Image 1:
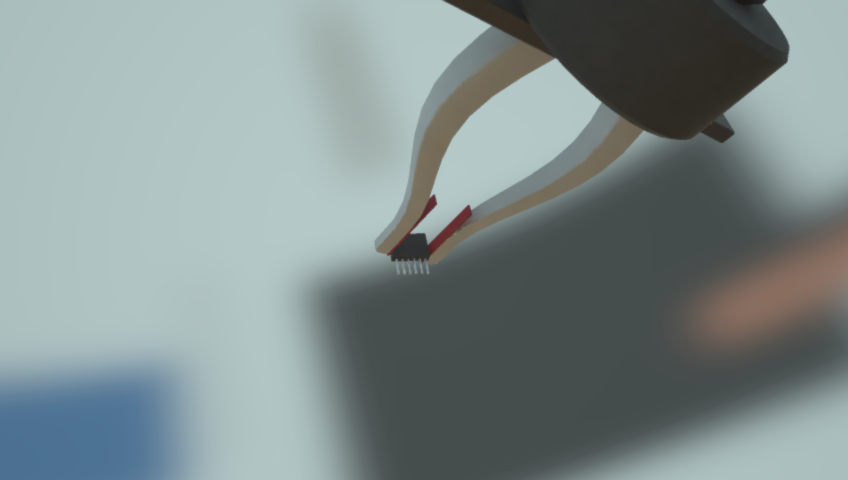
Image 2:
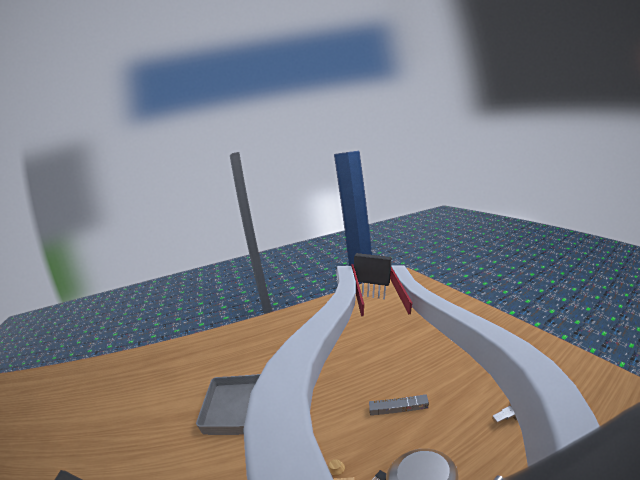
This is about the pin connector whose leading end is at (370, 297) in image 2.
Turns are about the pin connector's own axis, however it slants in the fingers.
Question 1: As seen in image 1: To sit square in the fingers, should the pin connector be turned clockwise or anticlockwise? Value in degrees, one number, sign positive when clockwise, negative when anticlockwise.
21
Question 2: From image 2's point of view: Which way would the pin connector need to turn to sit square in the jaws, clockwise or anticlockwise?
anticlockwise
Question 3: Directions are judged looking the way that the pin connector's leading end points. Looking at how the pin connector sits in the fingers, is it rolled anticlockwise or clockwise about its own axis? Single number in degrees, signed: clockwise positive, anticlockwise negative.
21
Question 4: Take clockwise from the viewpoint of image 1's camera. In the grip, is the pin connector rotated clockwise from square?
no
